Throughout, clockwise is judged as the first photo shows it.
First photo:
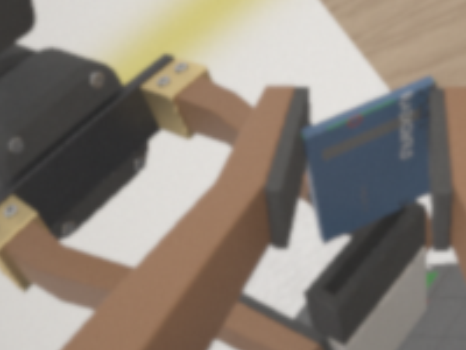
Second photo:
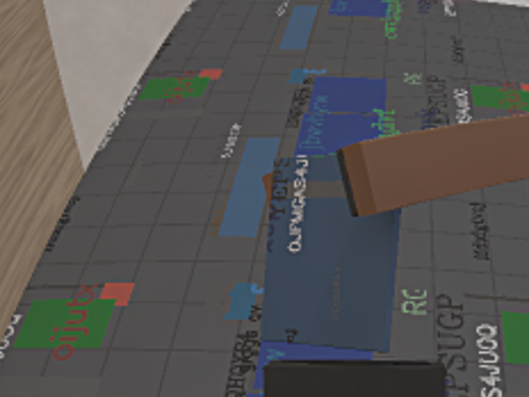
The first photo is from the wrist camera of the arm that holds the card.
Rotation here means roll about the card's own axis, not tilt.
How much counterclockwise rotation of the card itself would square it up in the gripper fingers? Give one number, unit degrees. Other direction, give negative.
-30
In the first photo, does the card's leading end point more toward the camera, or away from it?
Away
